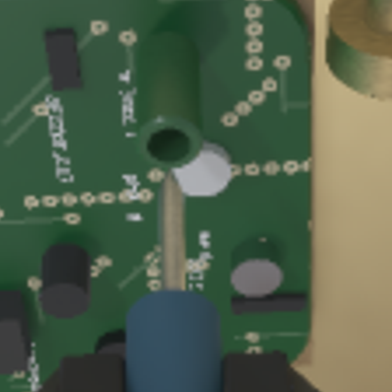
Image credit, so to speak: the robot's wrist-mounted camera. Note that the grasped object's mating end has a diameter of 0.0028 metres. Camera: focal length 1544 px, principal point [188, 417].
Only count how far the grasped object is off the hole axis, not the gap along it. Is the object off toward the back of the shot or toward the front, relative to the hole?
Toward the front
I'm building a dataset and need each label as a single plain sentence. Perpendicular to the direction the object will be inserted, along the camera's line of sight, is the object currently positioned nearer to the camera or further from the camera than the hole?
It is positioned nearer to the camera.
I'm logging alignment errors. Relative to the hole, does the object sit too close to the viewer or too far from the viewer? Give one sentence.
It sits too close to the viewer.
